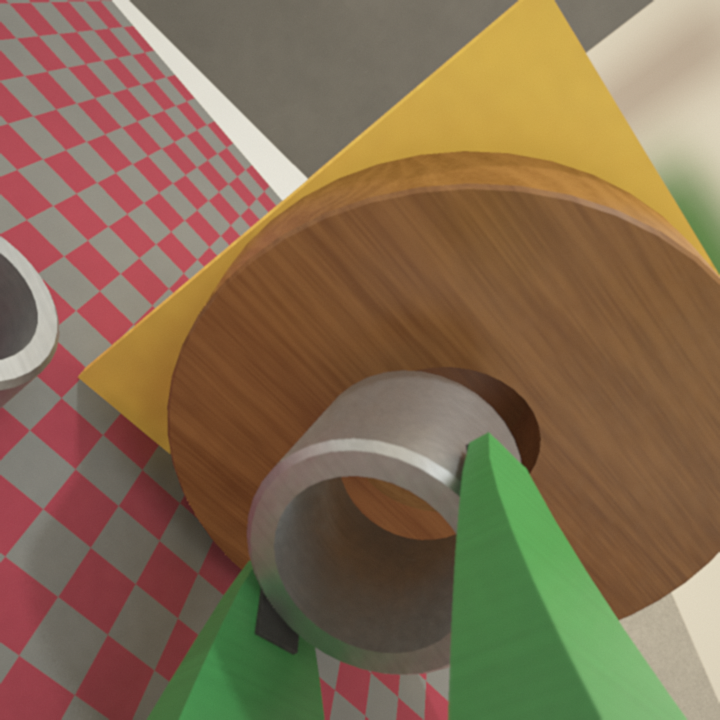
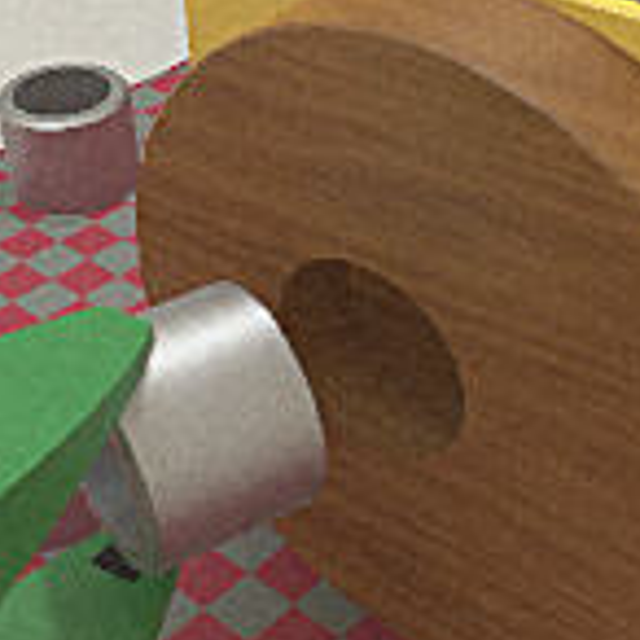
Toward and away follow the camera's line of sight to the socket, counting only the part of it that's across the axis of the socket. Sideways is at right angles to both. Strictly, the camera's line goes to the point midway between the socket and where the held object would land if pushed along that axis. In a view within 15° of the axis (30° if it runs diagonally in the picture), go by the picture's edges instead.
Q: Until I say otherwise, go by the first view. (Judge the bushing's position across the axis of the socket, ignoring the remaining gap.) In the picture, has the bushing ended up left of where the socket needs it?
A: Yes
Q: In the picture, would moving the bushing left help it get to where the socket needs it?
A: No
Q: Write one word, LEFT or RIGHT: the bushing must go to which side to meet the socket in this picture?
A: RIGHT
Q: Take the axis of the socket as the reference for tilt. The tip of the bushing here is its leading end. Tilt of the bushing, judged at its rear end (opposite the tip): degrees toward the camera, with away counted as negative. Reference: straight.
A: 15°
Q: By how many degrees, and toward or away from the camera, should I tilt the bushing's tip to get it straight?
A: 15 degrees, toward the camera.
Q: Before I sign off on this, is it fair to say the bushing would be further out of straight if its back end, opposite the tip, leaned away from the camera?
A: No
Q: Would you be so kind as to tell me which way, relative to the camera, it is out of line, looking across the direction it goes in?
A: Toward the camera
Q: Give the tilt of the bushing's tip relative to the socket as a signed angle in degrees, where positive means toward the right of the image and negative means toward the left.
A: +11°
